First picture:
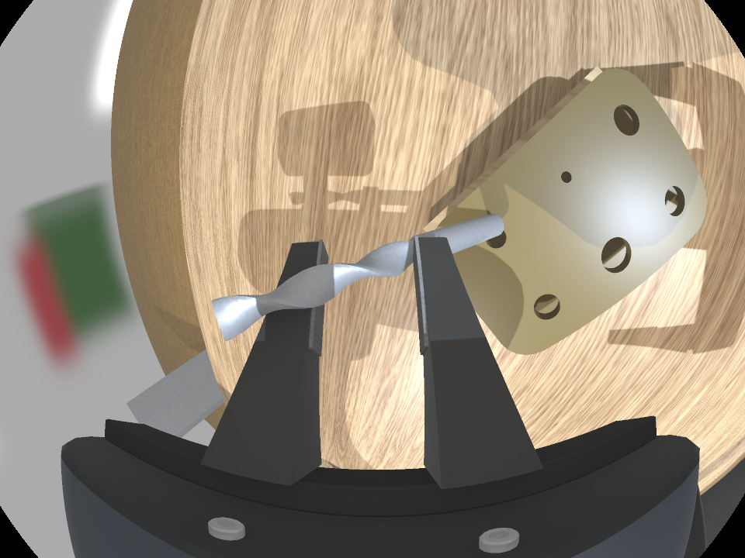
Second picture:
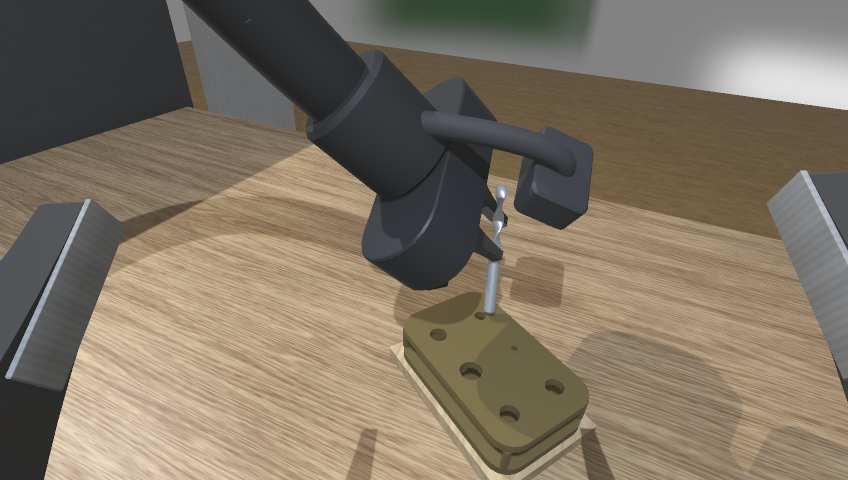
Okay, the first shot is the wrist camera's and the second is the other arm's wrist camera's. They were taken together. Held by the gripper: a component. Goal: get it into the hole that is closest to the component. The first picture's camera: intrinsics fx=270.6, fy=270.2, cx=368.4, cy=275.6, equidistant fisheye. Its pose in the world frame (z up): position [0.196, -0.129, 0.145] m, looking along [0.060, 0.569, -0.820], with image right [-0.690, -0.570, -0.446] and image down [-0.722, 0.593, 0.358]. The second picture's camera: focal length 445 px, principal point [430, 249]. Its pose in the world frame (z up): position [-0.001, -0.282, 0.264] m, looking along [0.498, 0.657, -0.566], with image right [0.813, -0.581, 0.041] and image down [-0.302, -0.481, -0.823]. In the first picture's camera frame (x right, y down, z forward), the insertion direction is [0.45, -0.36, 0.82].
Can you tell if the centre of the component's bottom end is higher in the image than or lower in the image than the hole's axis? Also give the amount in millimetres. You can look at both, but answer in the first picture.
Higher, 6.0 mm
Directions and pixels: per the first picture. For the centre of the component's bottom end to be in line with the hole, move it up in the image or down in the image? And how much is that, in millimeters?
Down, 6.0 mm
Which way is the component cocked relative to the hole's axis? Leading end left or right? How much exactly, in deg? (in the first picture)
Right, 28.5°
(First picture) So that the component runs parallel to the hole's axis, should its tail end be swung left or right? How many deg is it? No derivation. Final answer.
Right, 28.5°
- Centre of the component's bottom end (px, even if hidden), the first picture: [495, 224]
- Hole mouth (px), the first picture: [495, 237]
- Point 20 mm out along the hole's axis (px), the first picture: [494, 251]
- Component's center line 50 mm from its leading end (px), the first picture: [392, 259]
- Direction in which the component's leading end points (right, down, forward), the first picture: [0.82, -0.30, 0.49]
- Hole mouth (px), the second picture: [480, 315]
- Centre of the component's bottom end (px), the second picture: [489, 312]
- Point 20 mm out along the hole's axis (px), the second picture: [483, 295]
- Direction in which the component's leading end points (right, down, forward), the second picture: [-0.08, 0.99, 0.10]
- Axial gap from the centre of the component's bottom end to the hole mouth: 4.4 mm
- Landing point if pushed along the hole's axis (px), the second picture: [488, 316]
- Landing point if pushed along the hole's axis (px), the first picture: [495, 222]
